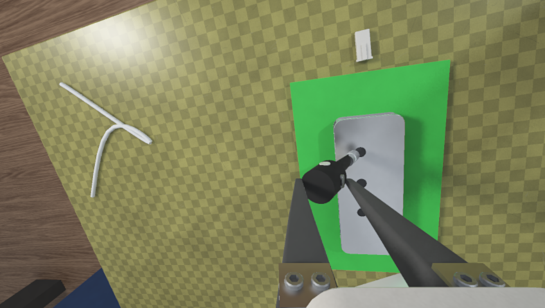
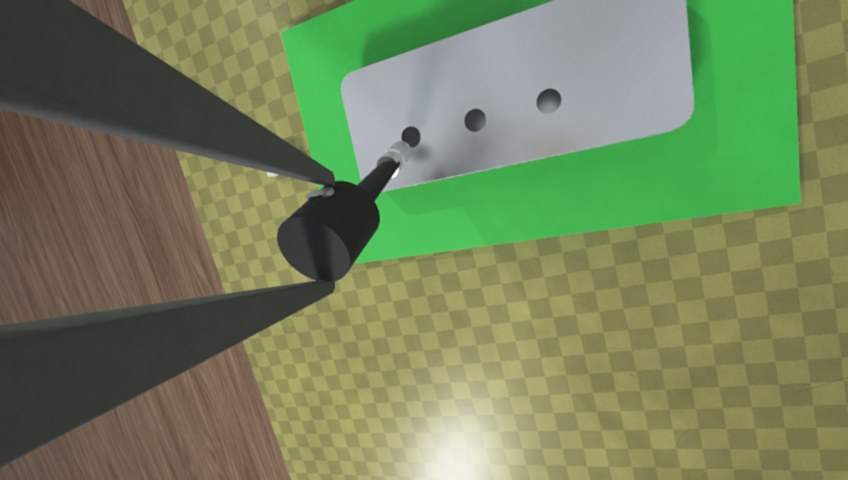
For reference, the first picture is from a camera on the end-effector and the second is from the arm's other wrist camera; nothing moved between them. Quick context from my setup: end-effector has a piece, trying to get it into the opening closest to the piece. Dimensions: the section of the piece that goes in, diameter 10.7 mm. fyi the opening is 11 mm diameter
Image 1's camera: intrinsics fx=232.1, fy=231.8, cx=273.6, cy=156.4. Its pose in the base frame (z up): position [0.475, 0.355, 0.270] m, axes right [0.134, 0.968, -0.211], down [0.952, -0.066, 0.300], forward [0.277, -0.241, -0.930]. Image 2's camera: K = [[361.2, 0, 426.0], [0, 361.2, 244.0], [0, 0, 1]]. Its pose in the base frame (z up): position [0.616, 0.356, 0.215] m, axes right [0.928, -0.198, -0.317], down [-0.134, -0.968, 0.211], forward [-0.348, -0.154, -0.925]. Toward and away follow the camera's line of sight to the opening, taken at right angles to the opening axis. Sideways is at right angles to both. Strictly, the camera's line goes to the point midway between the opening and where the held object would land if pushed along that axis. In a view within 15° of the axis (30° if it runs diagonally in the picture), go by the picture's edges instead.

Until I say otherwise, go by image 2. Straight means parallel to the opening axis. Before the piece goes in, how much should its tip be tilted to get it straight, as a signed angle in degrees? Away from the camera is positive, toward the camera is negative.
-5°

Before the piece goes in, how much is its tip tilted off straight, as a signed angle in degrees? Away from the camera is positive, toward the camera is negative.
+5°

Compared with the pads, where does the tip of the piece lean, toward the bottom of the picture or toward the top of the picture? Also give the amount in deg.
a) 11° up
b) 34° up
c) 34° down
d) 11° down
b

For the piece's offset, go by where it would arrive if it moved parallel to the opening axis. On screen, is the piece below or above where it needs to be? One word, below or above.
below

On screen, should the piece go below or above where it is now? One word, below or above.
above
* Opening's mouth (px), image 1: (360, 152)
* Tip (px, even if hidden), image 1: (354, 155)
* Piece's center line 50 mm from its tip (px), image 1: (336, 170)
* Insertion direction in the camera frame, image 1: [0.21, -0.30, 0.93]
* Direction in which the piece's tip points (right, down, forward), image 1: [0.56, -0.26, 0.79]
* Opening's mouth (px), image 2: (410, 137)
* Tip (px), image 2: (402, 150)
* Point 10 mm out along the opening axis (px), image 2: (403, 135)
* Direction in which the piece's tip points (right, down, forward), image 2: [0.27, -0.56, 0.78]
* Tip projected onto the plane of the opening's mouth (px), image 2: (411, 151)
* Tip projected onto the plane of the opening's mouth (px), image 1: (352, 151)

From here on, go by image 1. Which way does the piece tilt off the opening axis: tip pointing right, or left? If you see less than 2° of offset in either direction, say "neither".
Right
